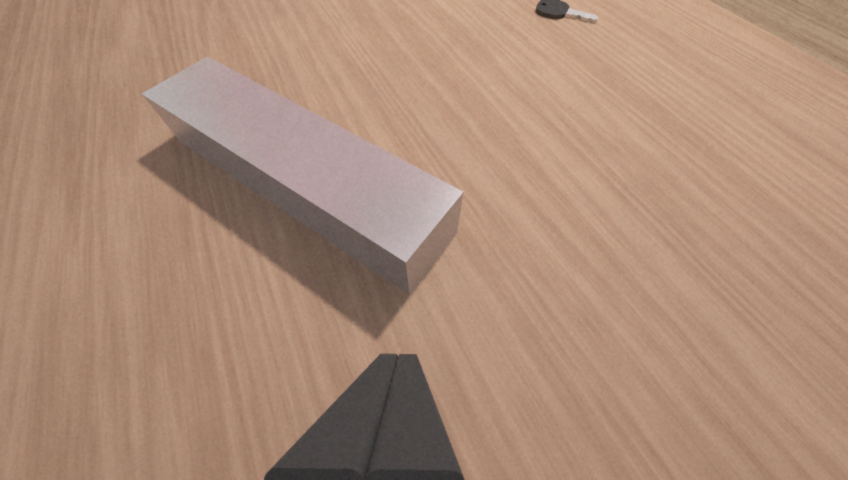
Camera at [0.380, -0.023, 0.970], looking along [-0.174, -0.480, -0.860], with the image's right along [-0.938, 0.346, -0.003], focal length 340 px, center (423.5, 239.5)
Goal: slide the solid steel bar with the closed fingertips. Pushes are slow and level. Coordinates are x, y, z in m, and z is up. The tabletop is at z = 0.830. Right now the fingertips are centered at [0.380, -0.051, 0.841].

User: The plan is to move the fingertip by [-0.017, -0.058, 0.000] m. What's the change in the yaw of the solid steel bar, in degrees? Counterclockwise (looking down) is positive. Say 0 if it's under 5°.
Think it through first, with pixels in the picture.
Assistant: The push goes from [398, 359] to [393, 220].
In the picture, it goes mostly up.
The center of mass is at [296, 162]. Projected to the push's height, it's at [299, 168].
The push's line passes right of the center of mass.
Pushing up, right of the center of mass, turns it counterclockwise.
Answer: 13

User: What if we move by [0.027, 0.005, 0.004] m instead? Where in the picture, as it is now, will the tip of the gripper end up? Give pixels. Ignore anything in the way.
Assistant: [325, 401]

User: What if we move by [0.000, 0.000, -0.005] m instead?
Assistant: [399, 362]

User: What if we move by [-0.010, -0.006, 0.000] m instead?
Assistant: [419, 335]

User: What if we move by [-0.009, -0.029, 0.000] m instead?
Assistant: [396, 282]

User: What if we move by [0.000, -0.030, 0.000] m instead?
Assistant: [375, 287]

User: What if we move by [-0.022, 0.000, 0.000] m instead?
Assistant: [453, 338]
